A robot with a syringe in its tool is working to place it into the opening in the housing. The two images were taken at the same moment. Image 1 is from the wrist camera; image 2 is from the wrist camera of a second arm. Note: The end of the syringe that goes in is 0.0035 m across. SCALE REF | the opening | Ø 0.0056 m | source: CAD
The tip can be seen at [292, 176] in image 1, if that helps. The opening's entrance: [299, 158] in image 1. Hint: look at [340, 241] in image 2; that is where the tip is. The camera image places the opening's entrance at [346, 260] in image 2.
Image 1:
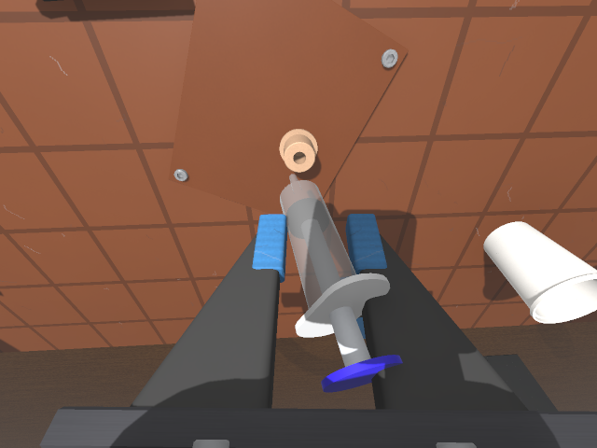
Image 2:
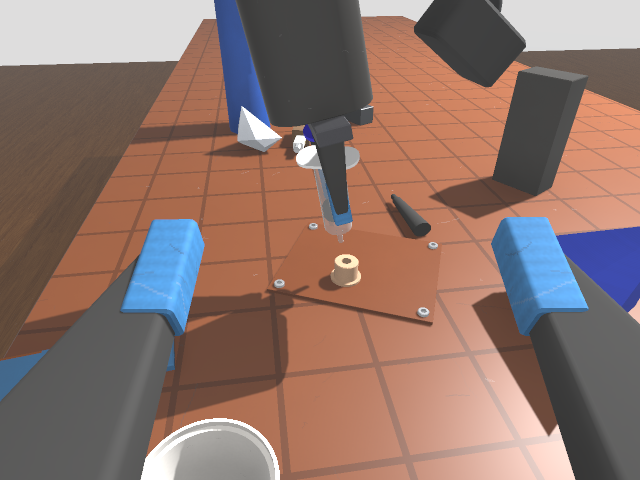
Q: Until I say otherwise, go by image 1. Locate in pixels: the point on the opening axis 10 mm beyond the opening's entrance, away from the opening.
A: [300, 168]
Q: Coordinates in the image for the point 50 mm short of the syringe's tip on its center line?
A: [330, 285]
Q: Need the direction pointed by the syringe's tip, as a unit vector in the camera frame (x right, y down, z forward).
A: [-0.23, -0.72, 0.65]
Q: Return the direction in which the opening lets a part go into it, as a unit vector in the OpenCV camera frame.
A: [-0.05, -0.61, 0.79]
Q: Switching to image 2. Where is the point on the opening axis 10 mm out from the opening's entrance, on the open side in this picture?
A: [347, 246]
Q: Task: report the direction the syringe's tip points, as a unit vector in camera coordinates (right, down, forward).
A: [0.14, 0.69, 0.71]
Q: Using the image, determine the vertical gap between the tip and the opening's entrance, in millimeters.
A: 11.7 mm
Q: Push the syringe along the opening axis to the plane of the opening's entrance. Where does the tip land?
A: [340, 257]
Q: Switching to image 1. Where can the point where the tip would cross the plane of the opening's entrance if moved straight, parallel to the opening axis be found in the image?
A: [292, 164]
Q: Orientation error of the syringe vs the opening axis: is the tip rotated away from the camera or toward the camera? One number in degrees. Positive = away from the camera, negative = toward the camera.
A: -11
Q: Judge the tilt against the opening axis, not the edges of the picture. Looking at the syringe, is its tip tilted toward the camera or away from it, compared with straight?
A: toward
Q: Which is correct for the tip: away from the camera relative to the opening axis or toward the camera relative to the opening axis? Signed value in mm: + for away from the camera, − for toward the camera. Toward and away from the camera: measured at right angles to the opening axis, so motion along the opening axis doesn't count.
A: 2.8
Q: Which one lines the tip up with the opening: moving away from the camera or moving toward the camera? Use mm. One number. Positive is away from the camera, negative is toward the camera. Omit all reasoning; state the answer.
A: -2.8
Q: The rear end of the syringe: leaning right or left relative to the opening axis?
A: Right
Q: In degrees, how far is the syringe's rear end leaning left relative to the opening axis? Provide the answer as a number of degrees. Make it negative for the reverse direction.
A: -10
